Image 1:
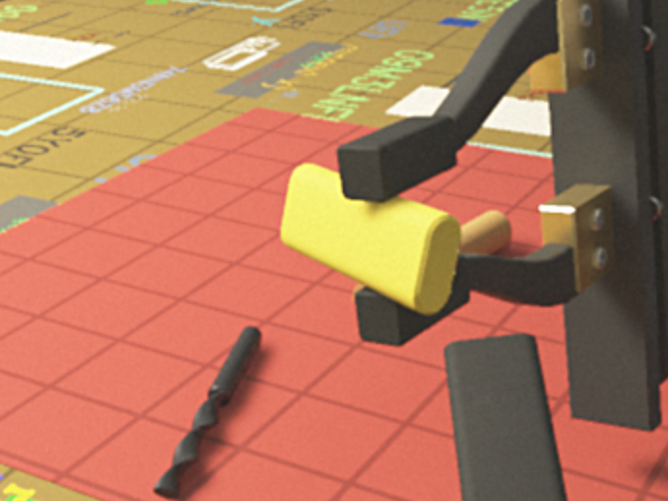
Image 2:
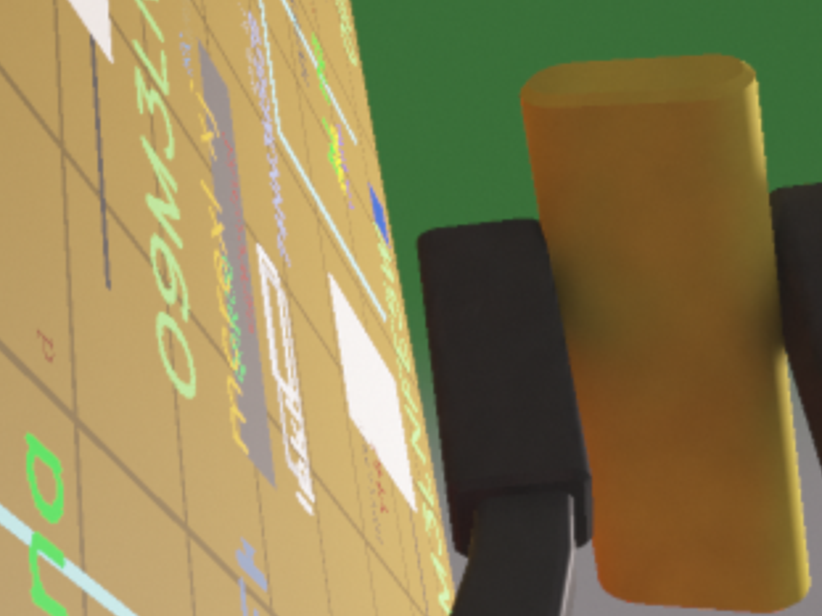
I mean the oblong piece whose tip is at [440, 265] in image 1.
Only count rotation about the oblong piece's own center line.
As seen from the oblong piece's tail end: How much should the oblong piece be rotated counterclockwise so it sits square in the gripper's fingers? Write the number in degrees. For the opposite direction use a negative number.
-19
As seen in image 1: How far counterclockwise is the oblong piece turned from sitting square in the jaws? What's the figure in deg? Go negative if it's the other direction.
-19
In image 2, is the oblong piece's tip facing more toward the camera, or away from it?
toward
